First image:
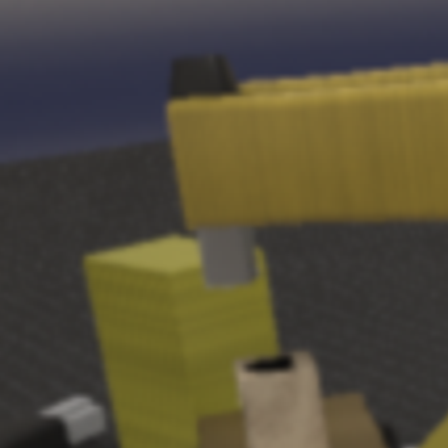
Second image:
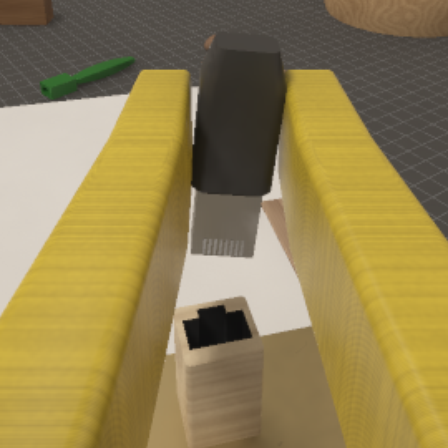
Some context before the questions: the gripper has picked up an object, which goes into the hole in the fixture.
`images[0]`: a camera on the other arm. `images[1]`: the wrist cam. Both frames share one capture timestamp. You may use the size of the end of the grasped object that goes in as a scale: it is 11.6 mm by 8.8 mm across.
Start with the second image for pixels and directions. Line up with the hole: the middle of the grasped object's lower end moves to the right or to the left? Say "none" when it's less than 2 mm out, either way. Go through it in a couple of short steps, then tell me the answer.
Tip at (221, 245), hole at (217, 329)
Gap along the axis ≈ 16.5 mm
Pushed straight in, it lands at (221, 311)
Its miss has a component of 4.4 px to the right
Scale that way ≈ 5.07 px/mm
Offset = 4.4 / 5.07 = 0.9 mm
Answer: none
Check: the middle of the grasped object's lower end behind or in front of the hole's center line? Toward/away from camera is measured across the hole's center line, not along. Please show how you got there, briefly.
The second image: tip at (221, 245), hole at (217, 329)
The first image: tip at (237, 282), hole at (274, 365)
Let g be the gap along the axis, d the offset away from the second image's camera, and s the offset to the right in the second image
s ≈ 0.9 mm
In the second image it looks 14.7 mm out along the axis: 0.69 g + 0.73 d = 14.7
In the first image it looks -4.4 mm across the axis (right is positive): -0.98 d + 0.2 s = -4.4
Solving: g = 16.4 mm, d = 4.7 mm
Answer: Behind
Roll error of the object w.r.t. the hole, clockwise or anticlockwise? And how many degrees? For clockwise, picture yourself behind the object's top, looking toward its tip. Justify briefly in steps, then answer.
Across its tip, its midline runs from (190, 243) to (251, 247)
Matched to the hole, that would run from (191, 247) to (250, 243)
So it's rolled about 12° clockwise
Answer: Clockwise, 12 deg
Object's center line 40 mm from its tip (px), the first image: (200, 64)
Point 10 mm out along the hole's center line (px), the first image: (266, 314)
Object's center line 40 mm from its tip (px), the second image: (246, 49)
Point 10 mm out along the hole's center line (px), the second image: (216, 289)
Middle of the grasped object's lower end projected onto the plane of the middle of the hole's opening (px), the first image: (251, 365)
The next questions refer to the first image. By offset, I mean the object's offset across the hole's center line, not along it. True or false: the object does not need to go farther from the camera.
True
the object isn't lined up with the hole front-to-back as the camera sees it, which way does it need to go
forward, toward the camera
